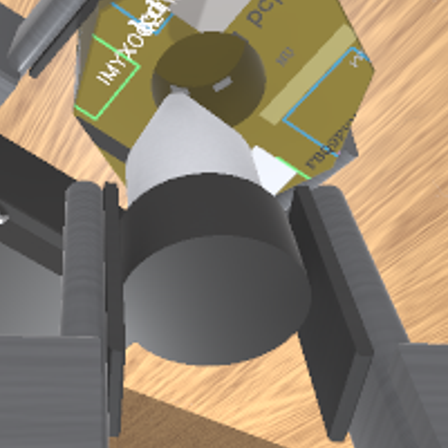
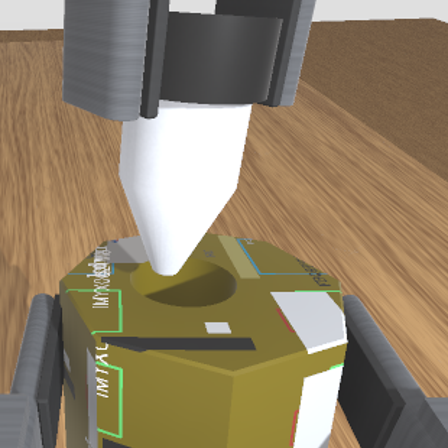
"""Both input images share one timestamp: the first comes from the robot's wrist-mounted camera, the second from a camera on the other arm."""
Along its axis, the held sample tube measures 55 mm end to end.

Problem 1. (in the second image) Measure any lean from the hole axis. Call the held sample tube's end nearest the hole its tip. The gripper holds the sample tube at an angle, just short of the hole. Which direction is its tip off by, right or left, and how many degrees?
Left, 5 degrees

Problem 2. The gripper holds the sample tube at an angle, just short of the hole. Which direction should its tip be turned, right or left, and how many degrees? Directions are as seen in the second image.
Right, 5 degrees

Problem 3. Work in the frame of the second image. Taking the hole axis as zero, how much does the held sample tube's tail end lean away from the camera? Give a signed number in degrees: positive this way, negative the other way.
-4

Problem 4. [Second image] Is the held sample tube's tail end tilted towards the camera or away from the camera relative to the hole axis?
towards

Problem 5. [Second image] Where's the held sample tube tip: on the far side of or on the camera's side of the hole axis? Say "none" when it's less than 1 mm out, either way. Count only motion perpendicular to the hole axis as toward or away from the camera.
camera's side

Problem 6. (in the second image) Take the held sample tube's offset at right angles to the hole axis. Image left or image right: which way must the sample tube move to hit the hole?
Image right

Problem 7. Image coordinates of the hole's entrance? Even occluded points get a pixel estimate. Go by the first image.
x=208, y=84

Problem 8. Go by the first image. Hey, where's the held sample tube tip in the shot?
x=177, y=103

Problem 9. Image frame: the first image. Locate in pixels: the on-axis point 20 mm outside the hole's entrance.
x=223, y=128

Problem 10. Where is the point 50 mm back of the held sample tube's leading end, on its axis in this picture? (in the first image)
x=209, y=281

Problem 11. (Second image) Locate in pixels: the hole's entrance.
x=182, y=279

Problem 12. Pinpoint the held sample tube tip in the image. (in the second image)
x=165, y=268

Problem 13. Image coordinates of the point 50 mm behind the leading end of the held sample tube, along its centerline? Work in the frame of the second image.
x=194, y=40

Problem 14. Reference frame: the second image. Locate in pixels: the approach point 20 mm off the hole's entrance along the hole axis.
x=186, y=202

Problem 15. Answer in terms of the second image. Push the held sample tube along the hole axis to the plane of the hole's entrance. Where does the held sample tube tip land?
x=164, y=291

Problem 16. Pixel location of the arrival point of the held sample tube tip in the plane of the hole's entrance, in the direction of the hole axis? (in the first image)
x=174, y=91

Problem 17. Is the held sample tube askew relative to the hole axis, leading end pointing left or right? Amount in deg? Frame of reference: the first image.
right, 2°
